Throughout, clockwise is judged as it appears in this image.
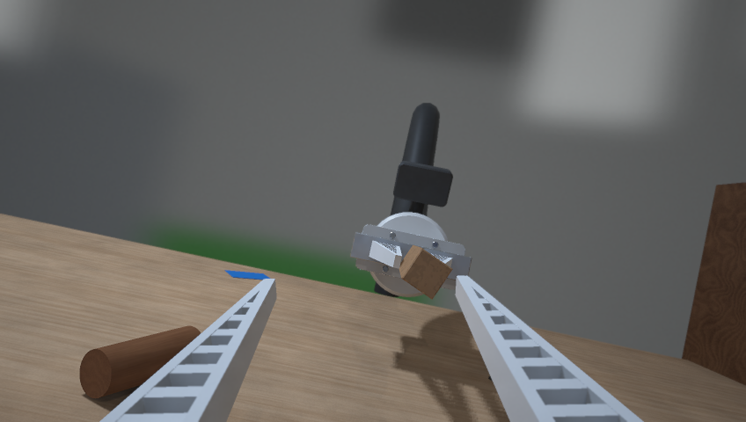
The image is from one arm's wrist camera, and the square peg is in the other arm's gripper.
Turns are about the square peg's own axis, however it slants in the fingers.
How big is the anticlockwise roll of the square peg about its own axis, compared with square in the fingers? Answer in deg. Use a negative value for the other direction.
-22
